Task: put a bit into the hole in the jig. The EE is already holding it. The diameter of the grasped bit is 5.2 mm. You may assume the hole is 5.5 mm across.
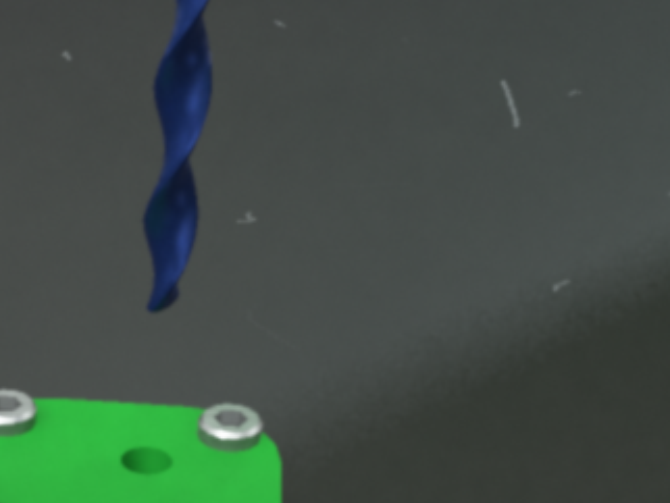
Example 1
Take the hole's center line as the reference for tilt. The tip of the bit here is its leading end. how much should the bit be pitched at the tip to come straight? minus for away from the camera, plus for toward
+7°
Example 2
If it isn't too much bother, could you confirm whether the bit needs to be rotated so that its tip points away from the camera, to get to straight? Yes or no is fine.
No
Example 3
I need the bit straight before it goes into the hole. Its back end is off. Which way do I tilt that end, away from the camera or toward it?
Away from the camera.
